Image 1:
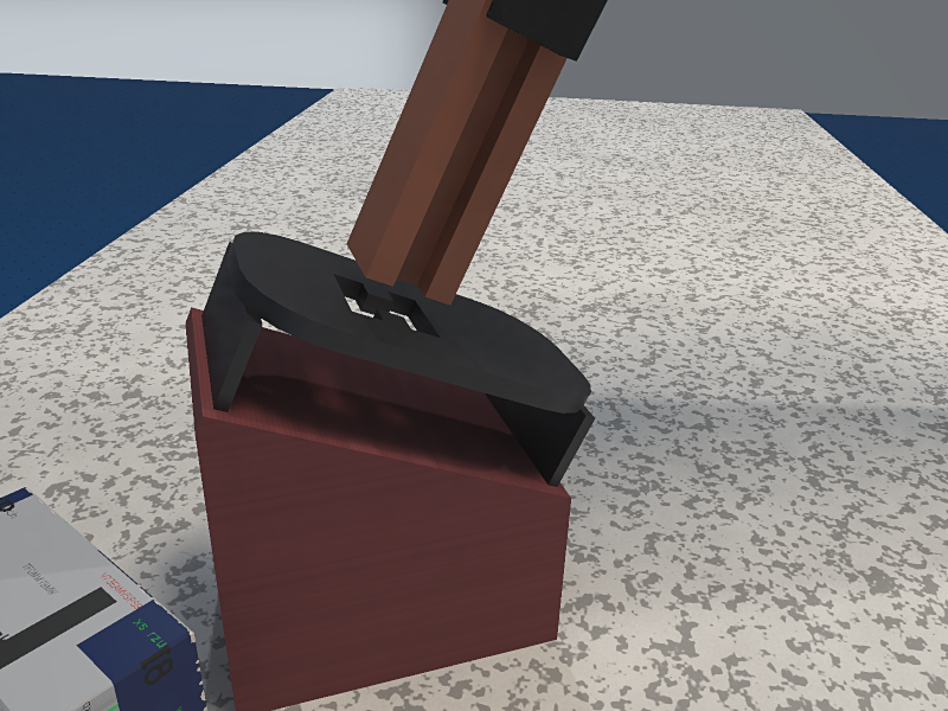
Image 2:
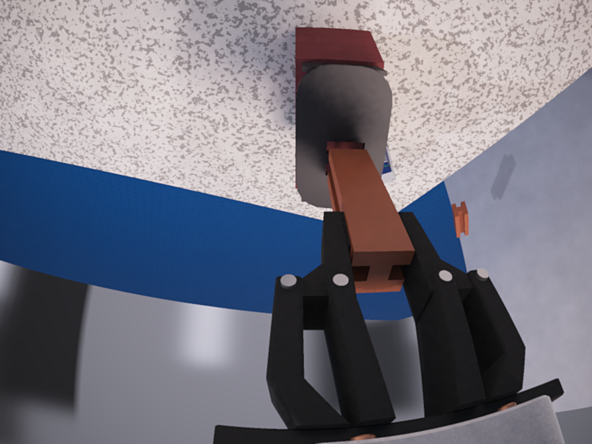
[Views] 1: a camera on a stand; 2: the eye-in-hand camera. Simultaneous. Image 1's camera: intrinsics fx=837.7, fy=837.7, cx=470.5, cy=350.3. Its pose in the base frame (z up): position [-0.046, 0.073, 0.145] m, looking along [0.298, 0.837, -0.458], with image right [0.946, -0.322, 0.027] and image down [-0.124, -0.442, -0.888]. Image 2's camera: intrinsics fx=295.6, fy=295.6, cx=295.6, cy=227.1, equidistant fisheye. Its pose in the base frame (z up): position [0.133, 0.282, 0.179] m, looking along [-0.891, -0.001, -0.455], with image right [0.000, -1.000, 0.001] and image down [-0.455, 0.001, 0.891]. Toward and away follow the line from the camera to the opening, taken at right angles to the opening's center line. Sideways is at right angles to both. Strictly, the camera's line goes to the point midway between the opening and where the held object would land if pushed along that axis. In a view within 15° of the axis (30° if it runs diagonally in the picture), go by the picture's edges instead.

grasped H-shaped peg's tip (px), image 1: (397, 274)
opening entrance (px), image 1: (385, 305)
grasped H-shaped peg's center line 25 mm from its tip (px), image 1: (440, 176)
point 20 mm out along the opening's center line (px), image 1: (419, 229)
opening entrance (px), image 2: (344, 159)
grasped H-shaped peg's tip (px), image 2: (346, 165)
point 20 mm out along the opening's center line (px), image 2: (350, 174)
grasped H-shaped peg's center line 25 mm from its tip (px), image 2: (353, 187)
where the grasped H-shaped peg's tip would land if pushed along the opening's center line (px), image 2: (344, 159)
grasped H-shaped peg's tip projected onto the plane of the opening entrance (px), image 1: (383, 304)
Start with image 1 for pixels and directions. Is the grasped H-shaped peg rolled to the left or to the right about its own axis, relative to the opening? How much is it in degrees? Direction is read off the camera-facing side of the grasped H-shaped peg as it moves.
0°
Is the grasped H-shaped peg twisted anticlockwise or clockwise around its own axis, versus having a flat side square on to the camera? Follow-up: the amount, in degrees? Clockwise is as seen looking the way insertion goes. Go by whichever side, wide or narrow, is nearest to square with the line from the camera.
22° anticlockwise
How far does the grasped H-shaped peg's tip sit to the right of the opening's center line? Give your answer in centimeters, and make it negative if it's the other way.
-0.05
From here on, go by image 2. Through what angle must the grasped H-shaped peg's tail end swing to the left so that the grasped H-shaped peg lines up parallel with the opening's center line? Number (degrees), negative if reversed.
0
